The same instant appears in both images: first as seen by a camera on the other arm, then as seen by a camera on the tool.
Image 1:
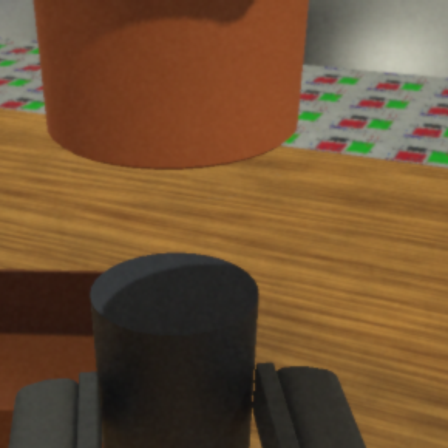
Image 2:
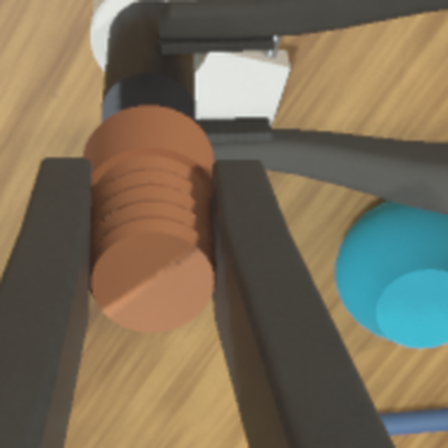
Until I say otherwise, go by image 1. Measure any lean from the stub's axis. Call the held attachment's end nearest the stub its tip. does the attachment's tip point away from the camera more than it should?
yes
